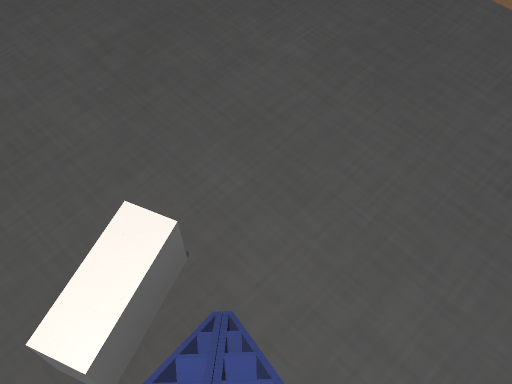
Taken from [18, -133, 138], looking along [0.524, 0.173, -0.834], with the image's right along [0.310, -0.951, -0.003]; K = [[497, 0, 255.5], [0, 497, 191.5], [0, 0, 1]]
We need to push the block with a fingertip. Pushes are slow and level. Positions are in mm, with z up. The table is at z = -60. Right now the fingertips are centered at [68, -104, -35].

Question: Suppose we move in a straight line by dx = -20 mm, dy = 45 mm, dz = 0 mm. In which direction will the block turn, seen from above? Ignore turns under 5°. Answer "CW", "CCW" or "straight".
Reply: CW

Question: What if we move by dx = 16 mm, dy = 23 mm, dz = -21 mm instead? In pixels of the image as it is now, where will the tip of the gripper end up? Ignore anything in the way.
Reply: [187, 293]

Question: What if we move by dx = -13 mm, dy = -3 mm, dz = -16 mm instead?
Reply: [221, 377]

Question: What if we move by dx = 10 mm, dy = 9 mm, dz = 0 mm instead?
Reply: [209, 296]

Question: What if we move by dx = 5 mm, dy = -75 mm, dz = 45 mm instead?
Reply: [494, 343]
